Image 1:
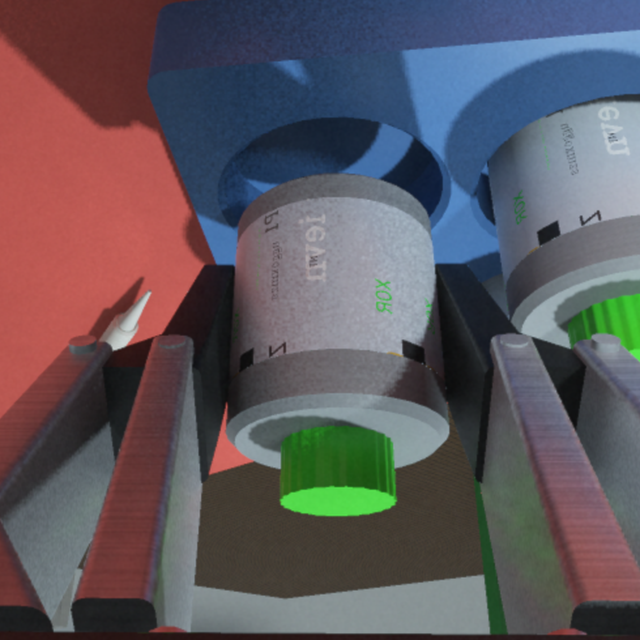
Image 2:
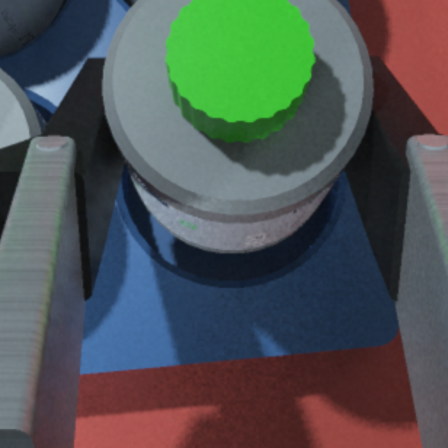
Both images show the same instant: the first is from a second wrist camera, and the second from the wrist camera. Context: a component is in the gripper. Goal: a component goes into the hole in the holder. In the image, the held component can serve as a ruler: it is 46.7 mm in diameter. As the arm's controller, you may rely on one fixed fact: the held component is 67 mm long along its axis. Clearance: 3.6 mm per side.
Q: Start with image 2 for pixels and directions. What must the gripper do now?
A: It's lined up and straight, so push it straight in.
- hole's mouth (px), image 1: [333, 201]
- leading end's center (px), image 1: [333, 230]
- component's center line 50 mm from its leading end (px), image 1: [336, 423]
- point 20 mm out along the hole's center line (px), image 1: [334, 269]
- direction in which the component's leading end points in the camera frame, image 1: [0.01, -0.88, 0.47]
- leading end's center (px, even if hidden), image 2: [230, 155]
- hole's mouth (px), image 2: [229, 169]
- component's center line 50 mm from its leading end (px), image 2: [236, 86]
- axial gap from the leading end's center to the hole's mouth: 0.0076 m
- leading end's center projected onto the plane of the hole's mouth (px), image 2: [230, 162]
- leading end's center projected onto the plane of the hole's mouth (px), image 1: [333, 204]
